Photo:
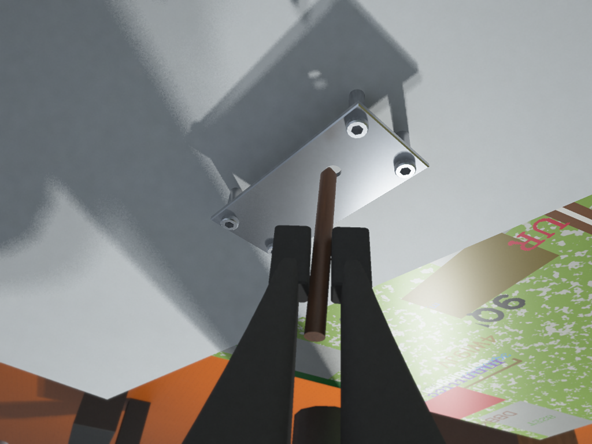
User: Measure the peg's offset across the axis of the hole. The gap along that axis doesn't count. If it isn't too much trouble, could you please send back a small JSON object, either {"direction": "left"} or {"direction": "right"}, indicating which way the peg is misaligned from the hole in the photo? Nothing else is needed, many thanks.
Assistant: {"direction": "left"}

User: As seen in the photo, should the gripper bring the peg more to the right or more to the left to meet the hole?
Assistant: It should bring it more to the right.

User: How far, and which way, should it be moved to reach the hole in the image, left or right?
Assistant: 1.3 mm right

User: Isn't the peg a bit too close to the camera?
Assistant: Yes

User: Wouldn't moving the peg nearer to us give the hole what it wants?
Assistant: No

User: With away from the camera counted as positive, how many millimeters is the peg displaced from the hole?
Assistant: -7.5 mm
